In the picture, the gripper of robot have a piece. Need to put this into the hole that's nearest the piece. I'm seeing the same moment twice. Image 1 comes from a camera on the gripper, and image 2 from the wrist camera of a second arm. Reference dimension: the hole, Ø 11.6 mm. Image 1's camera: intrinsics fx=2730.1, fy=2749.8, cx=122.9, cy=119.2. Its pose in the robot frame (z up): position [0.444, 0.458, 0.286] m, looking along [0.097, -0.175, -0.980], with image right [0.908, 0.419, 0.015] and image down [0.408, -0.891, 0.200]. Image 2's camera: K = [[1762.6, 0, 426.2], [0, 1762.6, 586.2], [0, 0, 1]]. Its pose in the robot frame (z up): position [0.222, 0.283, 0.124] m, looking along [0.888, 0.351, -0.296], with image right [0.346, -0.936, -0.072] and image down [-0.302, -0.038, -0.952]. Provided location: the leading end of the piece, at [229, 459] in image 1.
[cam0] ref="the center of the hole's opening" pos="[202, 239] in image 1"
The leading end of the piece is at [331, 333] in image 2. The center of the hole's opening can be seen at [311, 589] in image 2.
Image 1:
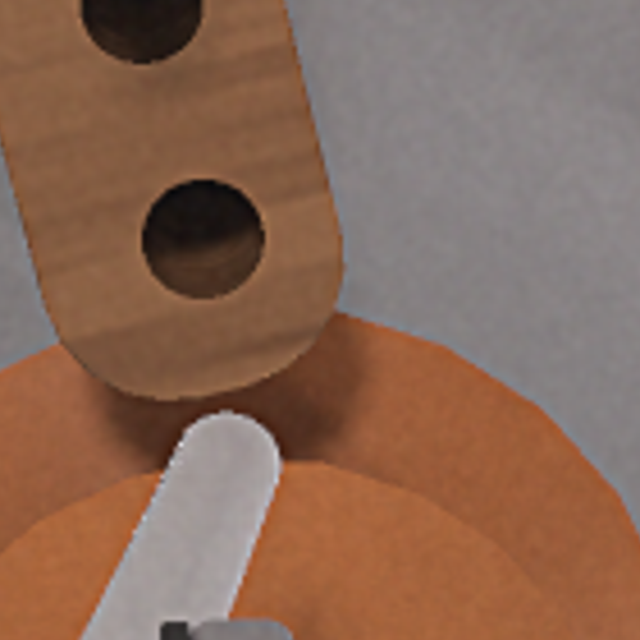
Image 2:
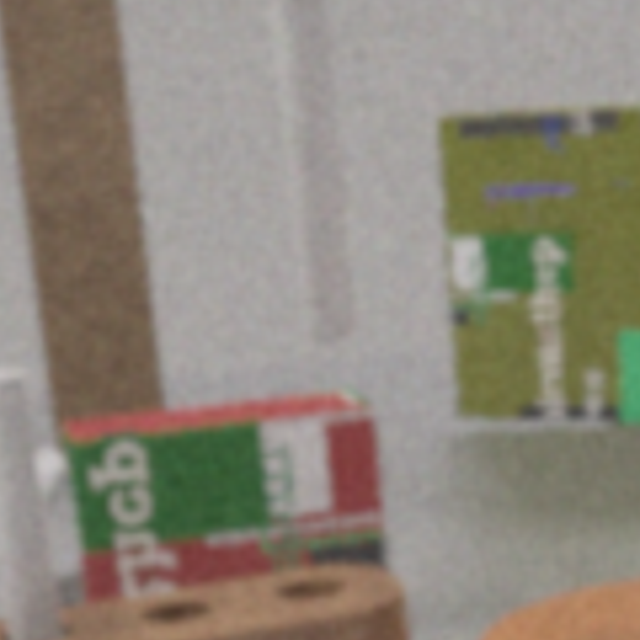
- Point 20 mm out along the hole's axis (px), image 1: [212, 295]
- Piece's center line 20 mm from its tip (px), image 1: [192, 545]
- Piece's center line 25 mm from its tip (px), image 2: [316, 181]
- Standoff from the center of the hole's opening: 43 mm
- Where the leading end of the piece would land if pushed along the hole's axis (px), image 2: [353, 584]
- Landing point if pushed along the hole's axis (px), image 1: [205, 313]

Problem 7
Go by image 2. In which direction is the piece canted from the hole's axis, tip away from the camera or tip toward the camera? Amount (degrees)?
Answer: 11° away

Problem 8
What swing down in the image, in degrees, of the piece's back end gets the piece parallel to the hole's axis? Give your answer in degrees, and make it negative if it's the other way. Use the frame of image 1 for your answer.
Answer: 1
